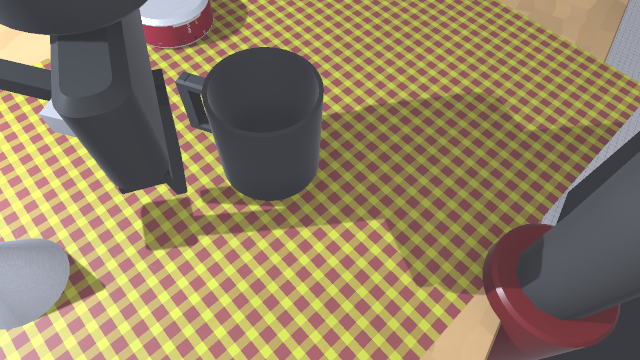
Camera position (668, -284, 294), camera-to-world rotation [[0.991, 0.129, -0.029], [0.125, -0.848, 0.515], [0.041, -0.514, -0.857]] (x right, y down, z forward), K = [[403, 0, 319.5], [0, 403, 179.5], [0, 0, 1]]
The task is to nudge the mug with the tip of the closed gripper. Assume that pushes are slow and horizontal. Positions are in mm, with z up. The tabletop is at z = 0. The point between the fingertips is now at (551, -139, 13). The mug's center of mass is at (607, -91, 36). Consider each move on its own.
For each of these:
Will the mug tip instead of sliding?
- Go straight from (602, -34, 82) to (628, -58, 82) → No
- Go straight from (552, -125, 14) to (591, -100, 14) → No
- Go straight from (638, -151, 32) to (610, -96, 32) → No
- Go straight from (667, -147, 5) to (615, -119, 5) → No
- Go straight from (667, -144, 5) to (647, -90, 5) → No
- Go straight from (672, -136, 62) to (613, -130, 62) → No
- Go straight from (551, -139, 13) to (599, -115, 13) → No
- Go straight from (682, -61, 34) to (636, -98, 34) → No
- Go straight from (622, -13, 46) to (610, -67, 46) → No
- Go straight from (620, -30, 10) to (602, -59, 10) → No
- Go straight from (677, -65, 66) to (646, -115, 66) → No
